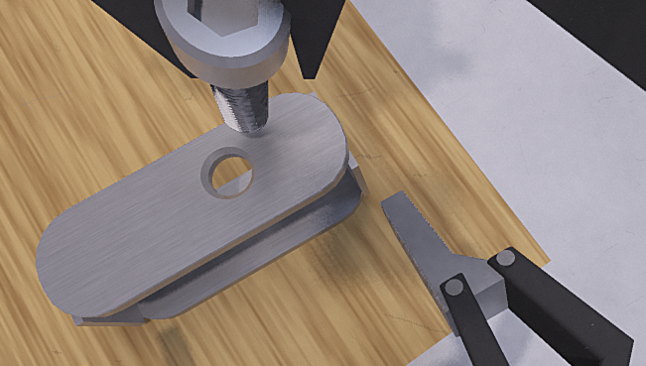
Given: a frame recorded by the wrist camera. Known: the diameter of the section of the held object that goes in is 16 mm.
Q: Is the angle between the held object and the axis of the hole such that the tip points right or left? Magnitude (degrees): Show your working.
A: Tip at (245, 111)
50 mm back along its center line: (234, 54)
If it were straight, that would be at (166, 17)
The difference has a component of 64.5 px right
At about 4.07 px/mm, that's 64.5 / 4.07 = 15.8 mm
Its back end leans asin(15.8 / 50) = 18° that way, so its tip points left
Final answer: left, 18°
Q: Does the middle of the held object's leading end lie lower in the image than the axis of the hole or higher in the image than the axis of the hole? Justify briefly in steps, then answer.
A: Tip at (245, 111), hole at (227, 172)
Gap along the axis ≈ 12.5 mm
Pushed straight in, it lands at (257, 126)
Its miss has a component of 46.1 px up in the image
Scale that way ≈ 2.57 px/mm
Offset = 46.1 / 2.57 = 17.9 mm
Final answer: higher
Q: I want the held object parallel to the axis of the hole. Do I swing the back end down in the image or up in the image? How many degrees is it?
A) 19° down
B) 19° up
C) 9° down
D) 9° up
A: D
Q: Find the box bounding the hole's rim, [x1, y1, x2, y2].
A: [205, 151, 249, 194]
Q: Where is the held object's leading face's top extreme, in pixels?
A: (246, 90)
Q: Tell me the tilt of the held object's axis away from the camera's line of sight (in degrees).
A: 16°
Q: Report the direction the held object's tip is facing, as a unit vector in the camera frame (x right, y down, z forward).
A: [-0.29, 0.01, 0.96]
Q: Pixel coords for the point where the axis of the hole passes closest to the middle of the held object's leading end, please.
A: (212, 160)
